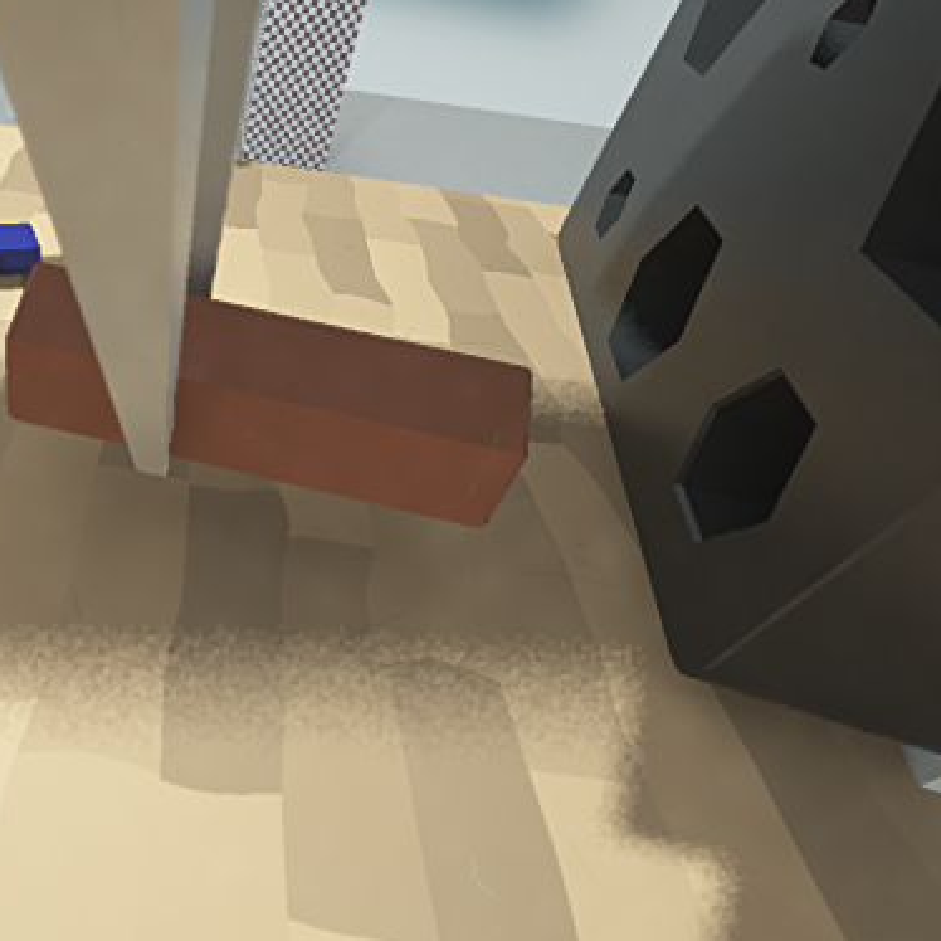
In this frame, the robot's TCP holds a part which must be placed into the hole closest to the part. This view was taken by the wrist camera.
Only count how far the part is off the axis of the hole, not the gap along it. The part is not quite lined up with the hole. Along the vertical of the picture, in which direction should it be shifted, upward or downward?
Upward

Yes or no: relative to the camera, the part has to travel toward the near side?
No

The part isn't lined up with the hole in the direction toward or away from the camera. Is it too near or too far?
Too near

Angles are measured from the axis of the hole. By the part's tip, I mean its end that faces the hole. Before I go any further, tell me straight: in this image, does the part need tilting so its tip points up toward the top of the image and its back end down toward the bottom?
No

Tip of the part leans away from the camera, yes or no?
Yes

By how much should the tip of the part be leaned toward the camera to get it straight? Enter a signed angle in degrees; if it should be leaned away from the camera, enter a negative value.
4°
